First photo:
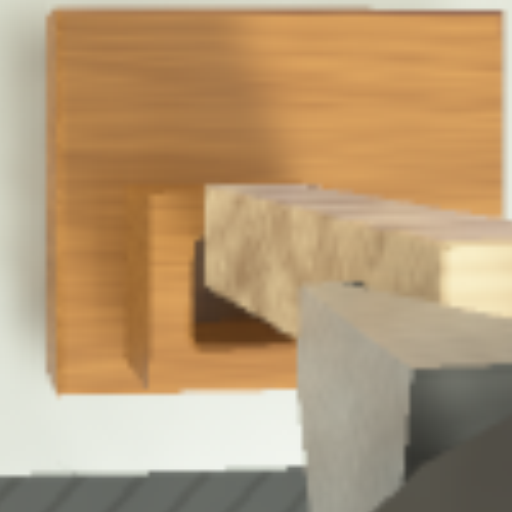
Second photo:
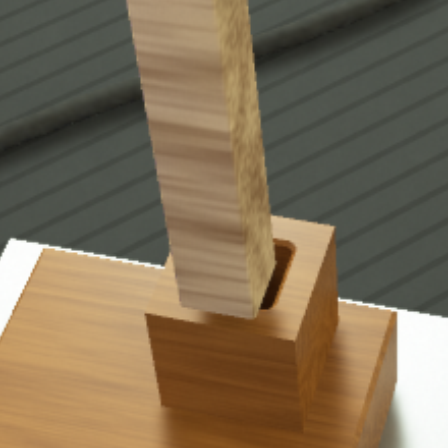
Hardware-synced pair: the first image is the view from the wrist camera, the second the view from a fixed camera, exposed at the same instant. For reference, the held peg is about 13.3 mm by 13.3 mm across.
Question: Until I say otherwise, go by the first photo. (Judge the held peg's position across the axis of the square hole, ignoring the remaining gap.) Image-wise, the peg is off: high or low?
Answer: High
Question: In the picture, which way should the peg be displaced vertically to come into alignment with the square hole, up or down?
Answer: Down
